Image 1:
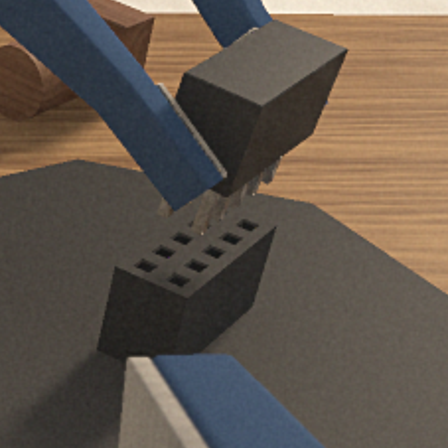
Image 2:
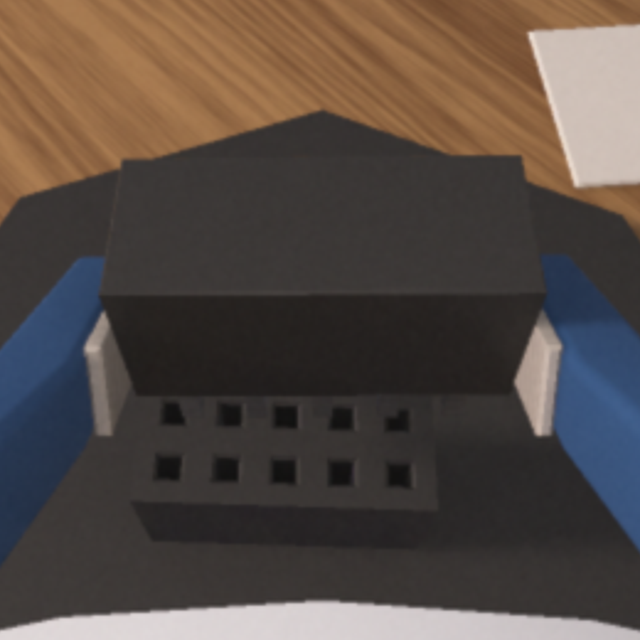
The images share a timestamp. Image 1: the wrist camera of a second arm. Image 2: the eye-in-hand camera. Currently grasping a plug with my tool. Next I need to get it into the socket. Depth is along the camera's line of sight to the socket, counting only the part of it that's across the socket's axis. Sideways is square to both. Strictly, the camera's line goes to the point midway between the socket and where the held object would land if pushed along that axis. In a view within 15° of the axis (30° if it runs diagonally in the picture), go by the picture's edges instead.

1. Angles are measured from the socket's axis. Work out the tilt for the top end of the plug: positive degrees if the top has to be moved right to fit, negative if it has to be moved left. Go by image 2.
+2.4°
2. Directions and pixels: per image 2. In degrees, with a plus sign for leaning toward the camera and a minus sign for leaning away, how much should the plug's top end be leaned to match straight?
+5.0°
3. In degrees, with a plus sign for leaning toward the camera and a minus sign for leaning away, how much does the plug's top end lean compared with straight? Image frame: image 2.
-5.0°
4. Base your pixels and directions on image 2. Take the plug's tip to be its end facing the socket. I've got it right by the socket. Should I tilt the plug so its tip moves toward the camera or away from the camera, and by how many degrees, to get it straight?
Tip away from the camera, 5.0°
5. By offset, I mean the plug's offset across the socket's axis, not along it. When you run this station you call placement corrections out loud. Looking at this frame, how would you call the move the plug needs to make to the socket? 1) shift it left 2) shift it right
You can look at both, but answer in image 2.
1
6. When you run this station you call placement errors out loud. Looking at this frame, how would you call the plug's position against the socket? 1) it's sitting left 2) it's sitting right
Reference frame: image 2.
2
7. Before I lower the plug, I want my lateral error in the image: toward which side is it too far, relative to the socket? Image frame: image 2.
The right.
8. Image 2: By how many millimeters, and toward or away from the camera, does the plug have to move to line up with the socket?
3 mm toward the camera.
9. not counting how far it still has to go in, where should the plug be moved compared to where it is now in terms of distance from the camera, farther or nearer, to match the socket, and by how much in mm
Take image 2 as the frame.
nearer, 3 mm
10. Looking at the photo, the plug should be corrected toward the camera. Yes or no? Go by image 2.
Yes
